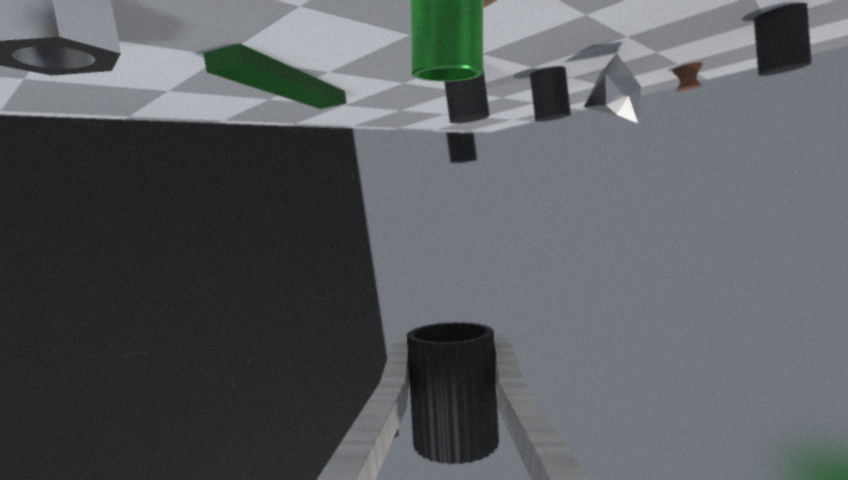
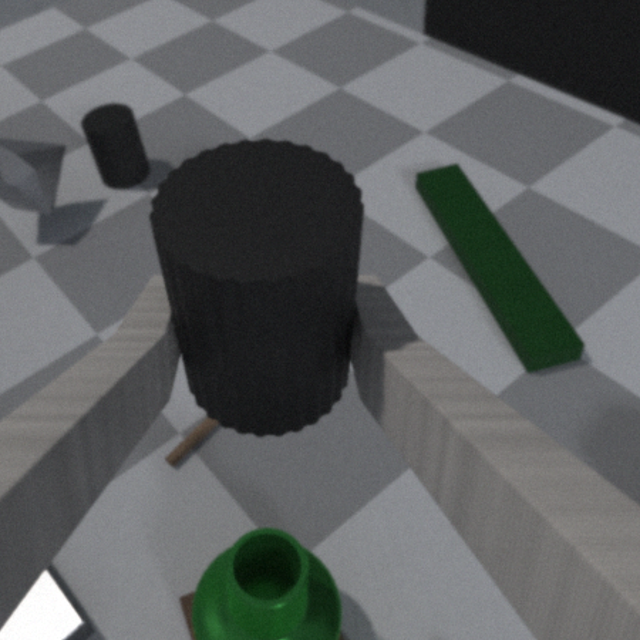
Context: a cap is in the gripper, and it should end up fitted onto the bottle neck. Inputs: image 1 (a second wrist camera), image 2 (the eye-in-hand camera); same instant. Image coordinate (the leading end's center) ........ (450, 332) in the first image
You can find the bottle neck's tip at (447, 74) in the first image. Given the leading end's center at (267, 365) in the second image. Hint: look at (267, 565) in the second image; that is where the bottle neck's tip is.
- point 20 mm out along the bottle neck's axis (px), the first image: (448, 154)
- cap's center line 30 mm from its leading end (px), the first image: (455, 438)
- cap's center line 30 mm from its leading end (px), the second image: (256, 210)
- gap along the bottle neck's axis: 68.2 mm
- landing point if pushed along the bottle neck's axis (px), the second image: (267, 566)
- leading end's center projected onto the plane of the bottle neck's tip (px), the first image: (447, 74)
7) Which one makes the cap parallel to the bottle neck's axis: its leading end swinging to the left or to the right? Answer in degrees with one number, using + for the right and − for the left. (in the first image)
+2
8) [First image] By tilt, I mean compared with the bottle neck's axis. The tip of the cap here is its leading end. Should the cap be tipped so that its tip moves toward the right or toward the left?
Its tip should move toward the right.
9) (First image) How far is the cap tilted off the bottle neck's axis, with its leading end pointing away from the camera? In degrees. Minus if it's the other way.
+4
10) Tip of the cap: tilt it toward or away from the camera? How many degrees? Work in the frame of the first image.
Toward, 4°
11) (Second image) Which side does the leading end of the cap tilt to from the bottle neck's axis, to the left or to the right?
right
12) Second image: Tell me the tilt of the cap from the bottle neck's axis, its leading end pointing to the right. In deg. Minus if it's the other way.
+2
